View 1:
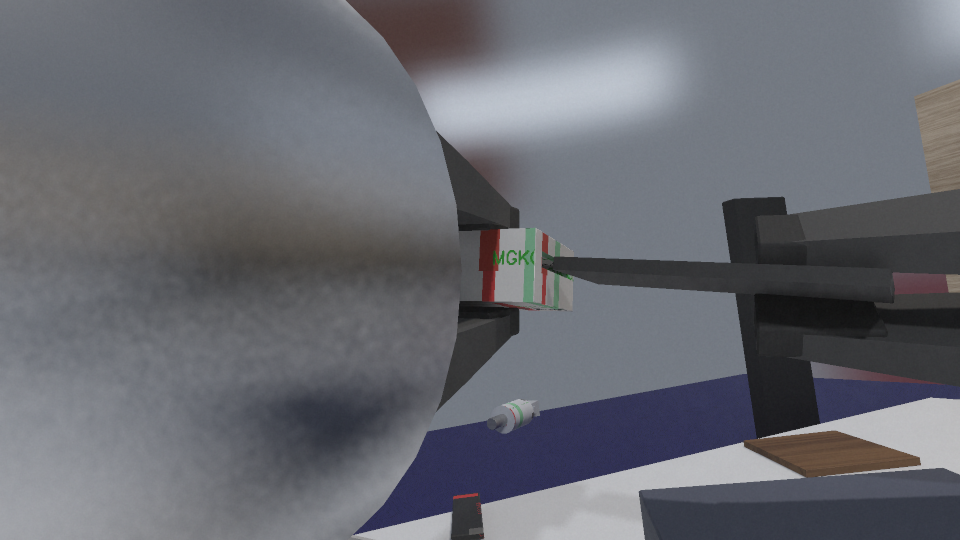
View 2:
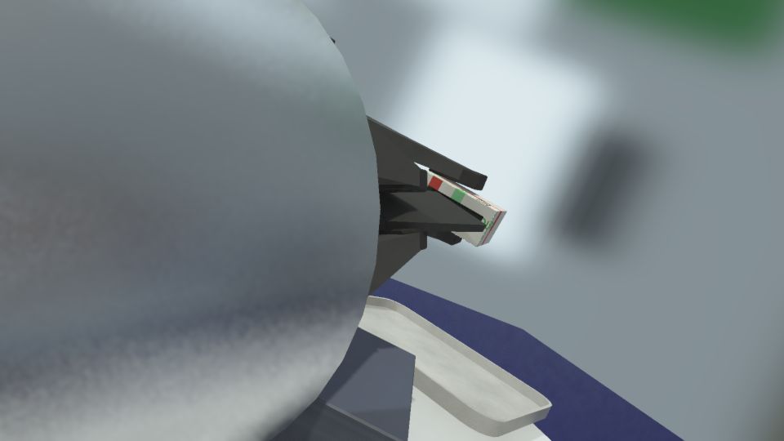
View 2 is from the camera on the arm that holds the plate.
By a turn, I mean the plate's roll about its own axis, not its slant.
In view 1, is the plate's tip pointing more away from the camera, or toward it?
away
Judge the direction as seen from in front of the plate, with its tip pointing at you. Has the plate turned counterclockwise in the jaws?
yes
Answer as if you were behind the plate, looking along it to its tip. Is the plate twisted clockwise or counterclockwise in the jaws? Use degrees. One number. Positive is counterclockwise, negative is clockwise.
-31
